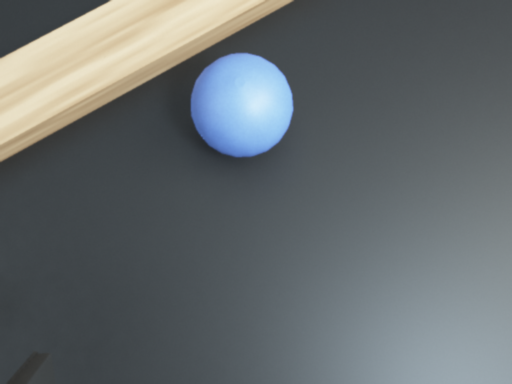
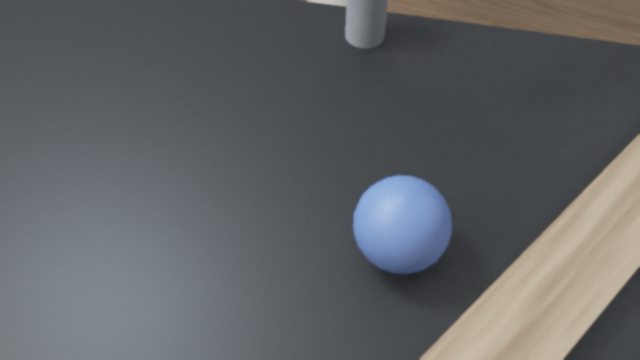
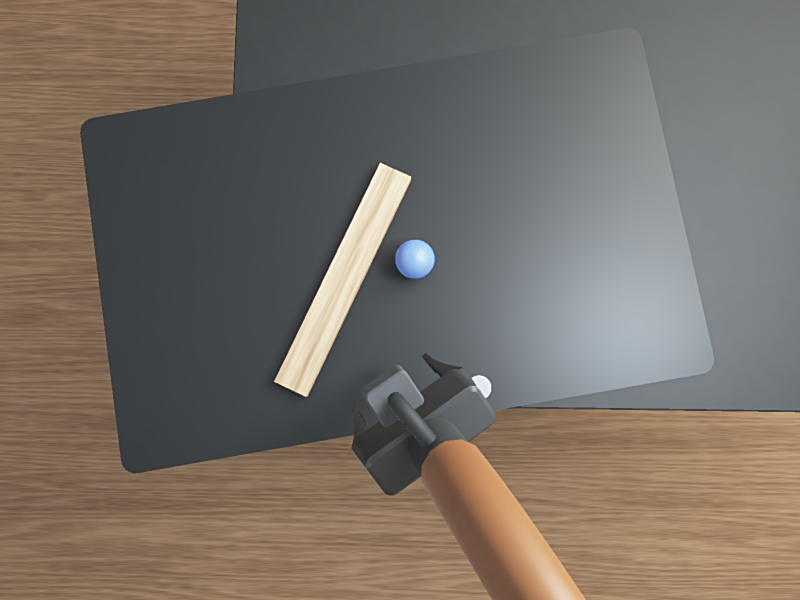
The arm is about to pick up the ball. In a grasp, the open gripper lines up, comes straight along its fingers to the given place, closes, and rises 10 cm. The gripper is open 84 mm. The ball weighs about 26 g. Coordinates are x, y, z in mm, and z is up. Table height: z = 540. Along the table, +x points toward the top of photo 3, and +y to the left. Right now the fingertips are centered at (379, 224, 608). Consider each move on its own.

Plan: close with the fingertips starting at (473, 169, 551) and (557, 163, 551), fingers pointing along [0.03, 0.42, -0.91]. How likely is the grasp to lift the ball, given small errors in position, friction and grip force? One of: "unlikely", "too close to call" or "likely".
unlikely

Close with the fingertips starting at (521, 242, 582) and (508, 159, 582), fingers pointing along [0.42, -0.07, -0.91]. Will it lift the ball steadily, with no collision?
No

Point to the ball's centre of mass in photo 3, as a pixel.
(414, 259)

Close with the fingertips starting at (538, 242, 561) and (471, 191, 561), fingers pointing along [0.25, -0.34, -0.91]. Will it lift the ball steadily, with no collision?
No.

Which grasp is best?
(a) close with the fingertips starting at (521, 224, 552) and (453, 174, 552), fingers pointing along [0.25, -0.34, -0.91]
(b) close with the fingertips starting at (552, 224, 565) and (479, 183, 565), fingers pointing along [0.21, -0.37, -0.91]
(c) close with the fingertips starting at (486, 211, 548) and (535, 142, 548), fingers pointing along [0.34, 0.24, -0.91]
(b)

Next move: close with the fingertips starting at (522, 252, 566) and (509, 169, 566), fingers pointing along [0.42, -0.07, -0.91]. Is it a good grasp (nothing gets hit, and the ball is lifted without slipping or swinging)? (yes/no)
yes

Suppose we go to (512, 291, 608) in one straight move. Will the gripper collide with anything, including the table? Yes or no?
No

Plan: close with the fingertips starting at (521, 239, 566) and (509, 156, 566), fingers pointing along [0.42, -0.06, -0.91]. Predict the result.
It's held firmly, and lifts cleanly.
